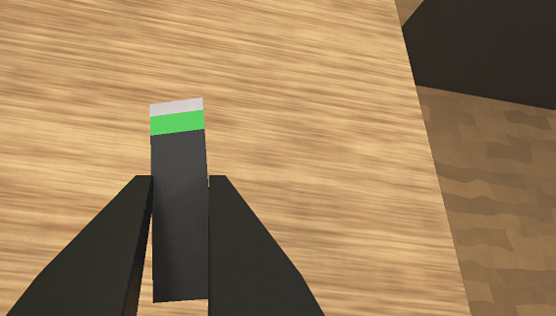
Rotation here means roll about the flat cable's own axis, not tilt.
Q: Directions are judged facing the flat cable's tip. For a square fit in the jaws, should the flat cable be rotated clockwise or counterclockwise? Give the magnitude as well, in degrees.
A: 10° counterclockwise
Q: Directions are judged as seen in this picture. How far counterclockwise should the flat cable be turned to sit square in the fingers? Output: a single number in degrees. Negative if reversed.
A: -10
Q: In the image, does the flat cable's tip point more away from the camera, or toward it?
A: Away
